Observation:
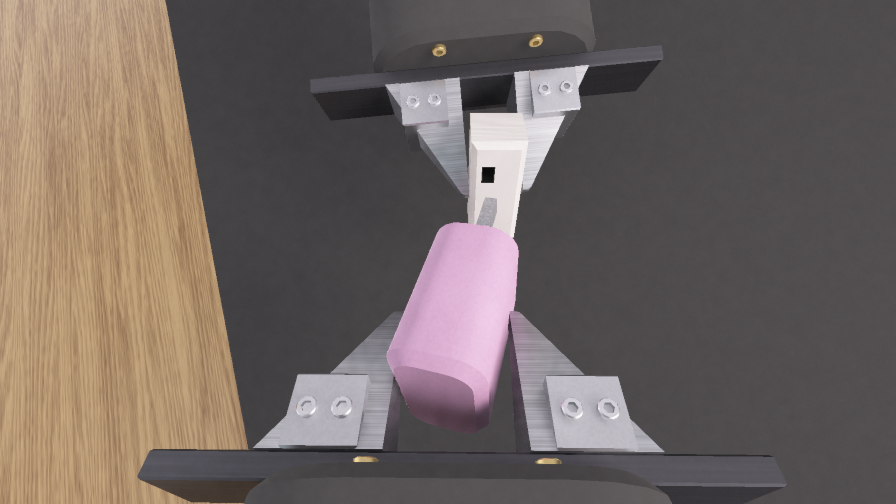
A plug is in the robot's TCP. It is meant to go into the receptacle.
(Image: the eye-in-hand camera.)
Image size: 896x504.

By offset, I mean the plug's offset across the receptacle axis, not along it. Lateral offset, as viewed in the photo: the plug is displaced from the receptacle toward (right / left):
Right
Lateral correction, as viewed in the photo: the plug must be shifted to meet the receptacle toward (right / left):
Left
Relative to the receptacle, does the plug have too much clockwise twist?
No.
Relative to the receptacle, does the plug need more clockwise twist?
Yes.
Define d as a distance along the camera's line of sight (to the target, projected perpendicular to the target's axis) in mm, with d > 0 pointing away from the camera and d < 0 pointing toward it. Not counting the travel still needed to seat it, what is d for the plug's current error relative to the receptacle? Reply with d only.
2.9
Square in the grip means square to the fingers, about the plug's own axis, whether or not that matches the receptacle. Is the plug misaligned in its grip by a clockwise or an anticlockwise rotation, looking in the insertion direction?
Anticlockwise
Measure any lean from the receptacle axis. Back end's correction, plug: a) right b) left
a
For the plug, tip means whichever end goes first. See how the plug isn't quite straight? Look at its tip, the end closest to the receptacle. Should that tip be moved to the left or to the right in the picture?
Left
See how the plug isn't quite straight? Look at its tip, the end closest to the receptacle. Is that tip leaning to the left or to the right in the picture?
Right
